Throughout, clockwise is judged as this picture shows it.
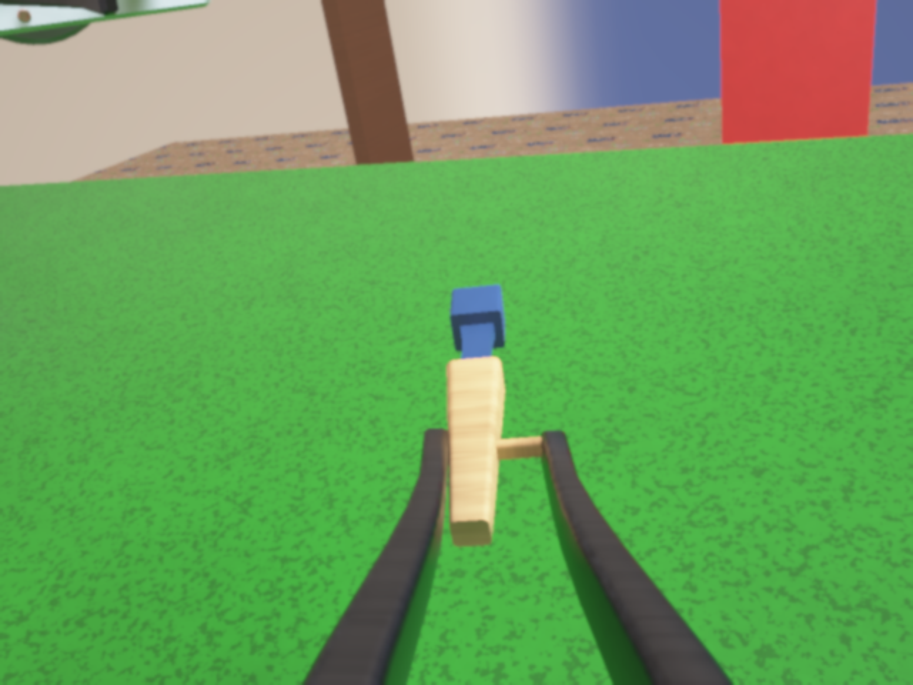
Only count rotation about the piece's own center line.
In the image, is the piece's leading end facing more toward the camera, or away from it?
Away
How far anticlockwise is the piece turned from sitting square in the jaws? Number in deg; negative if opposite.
8
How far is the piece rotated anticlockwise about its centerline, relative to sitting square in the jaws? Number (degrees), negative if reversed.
8
